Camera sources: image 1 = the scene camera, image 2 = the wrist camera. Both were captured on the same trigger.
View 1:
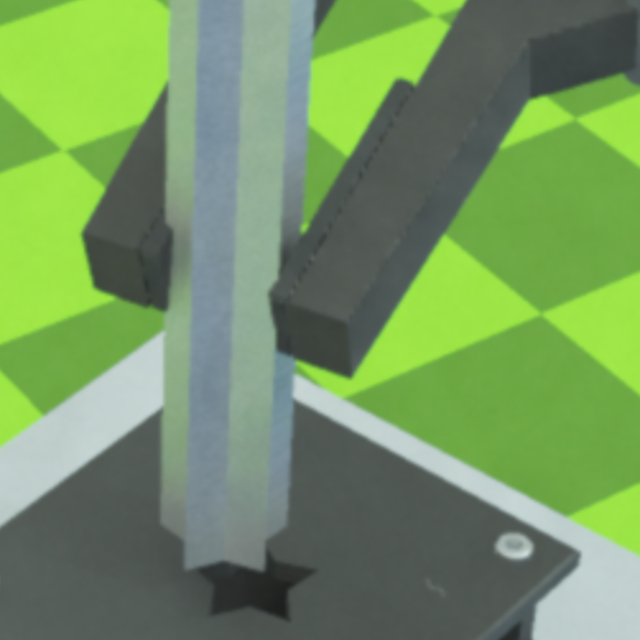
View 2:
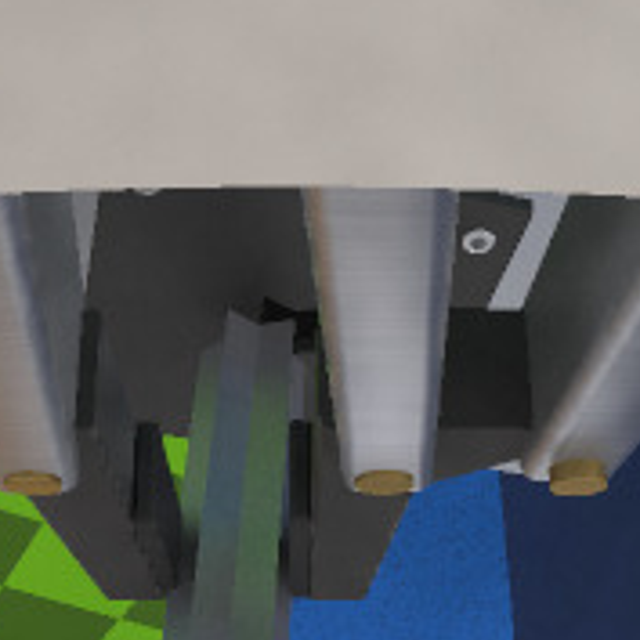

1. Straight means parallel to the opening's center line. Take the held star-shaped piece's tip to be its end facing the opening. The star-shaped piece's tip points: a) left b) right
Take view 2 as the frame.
b

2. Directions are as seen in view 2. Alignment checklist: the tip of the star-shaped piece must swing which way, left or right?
left

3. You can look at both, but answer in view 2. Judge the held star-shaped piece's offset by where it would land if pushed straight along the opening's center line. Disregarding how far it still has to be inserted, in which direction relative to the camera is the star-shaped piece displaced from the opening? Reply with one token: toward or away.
toward

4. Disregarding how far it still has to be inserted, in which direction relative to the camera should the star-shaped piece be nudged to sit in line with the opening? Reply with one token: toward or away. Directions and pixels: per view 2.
away

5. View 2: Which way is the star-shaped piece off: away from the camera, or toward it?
toward

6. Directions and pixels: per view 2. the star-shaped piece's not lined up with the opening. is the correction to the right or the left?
to the right

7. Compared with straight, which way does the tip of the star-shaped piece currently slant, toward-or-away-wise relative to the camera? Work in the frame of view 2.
Away from the camera

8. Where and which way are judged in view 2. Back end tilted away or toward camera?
toward

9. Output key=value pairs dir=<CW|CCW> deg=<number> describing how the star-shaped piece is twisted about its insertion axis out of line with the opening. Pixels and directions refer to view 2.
dir=CCW deg=4

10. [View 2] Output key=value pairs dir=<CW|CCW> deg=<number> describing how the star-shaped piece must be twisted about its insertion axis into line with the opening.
dir=CW deg=4
